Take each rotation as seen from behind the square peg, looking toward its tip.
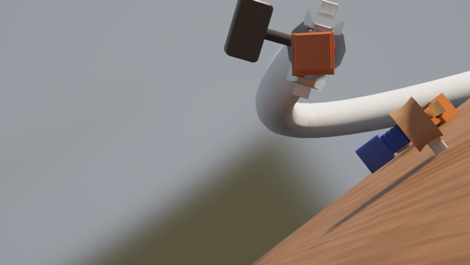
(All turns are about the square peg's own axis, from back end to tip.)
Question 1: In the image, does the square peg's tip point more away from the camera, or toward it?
Toward

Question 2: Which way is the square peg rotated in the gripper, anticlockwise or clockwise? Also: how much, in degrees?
19.0 degrees clockwise
